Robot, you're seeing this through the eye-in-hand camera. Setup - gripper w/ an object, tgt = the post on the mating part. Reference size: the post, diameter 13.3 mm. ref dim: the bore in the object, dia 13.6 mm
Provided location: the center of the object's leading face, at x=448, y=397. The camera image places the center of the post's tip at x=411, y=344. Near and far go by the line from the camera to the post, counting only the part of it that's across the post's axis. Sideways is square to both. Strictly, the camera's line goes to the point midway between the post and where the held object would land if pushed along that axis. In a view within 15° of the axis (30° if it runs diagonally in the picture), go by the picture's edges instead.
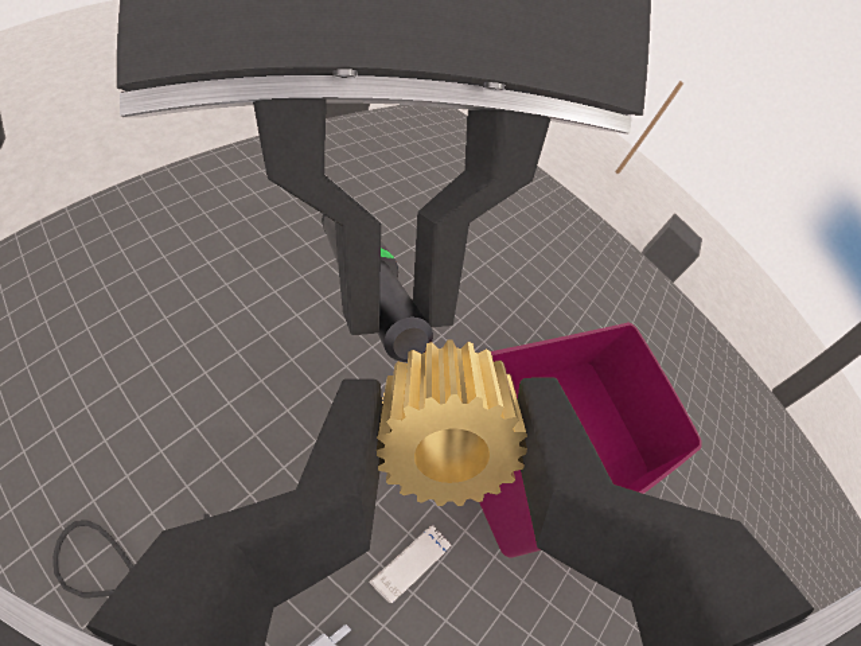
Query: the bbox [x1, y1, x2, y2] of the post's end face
[393, 328, 428, 359]

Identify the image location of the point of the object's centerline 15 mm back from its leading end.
x=451, y=443

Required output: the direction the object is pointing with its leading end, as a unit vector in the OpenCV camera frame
[0.03, -0.44, 0.90]

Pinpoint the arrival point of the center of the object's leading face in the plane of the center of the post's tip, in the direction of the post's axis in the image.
x=417, y=344

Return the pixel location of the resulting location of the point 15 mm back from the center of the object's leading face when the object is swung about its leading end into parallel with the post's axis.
x=476, y=443

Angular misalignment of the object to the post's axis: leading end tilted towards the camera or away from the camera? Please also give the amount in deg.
away, 11°

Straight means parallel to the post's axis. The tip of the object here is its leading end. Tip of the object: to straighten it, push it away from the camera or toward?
Toward

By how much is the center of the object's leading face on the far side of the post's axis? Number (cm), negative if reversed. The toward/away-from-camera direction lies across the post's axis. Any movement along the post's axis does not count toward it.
0.12

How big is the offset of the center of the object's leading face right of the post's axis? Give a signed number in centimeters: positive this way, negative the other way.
0.13

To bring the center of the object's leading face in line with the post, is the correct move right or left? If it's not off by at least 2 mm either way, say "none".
none

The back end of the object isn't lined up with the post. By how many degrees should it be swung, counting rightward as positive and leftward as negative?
+16°

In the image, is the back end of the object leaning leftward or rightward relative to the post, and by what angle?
Leftward, 16°

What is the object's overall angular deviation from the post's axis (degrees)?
19°
